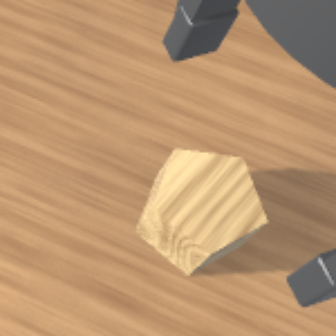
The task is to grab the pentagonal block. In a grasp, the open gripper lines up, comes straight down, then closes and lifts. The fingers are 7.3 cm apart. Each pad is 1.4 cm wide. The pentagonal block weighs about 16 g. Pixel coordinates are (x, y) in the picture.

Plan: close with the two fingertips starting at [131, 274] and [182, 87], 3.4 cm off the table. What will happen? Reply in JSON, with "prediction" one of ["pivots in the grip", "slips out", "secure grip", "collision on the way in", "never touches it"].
{"prediction": "never touches it"}
